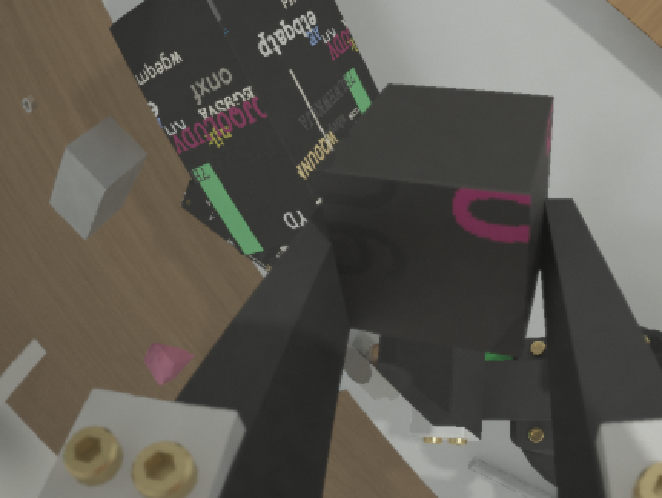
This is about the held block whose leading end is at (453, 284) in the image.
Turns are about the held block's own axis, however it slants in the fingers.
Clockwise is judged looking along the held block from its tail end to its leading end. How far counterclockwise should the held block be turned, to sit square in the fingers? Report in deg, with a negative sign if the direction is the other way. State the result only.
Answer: 11

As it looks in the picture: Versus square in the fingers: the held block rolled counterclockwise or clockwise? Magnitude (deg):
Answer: Clockwise, 11°
